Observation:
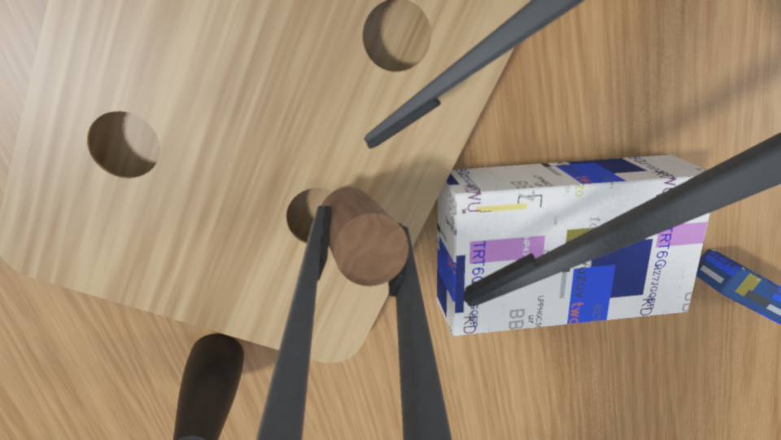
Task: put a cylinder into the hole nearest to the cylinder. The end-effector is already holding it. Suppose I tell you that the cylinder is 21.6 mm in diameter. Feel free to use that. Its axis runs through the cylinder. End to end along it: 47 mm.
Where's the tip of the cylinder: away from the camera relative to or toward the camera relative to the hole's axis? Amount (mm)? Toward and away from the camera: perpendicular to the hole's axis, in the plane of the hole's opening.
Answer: 0.1 mm toward

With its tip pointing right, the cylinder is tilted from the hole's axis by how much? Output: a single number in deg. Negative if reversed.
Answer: -5.2

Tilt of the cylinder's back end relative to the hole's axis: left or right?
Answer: Right

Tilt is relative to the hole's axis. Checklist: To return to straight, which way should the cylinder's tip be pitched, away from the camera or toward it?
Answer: The tip should be pitched 9.1° toward the camera.

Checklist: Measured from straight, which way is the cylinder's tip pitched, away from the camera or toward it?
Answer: The tip is pitched 9.1° away from the camera.

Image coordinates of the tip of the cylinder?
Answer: (348, 215)

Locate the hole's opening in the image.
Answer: (317, 217)

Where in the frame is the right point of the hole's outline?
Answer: (348, 214)

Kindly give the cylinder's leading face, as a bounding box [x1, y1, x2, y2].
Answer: [319, 187, 376, 244]

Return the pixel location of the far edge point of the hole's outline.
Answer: (320, 245)

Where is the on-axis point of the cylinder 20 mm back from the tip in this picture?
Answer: (356, 228)

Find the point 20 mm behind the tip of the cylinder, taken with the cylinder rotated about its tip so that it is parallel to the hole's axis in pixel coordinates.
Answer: (352, 238)

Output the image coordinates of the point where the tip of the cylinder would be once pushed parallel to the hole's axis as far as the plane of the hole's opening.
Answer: (348, 213)
